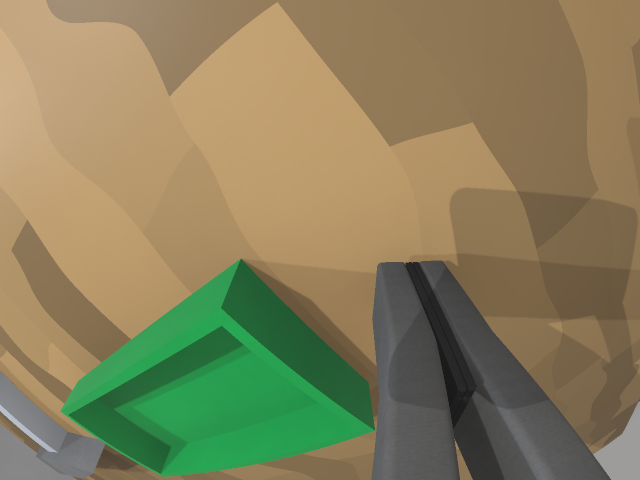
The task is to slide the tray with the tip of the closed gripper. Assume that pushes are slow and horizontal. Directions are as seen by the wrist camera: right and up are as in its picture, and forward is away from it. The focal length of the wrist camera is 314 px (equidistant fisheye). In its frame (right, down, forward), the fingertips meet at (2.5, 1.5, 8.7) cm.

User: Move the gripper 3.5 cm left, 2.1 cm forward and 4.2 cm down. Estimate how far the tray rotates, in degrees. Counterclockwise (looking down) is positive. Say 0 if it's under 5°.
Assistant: -11
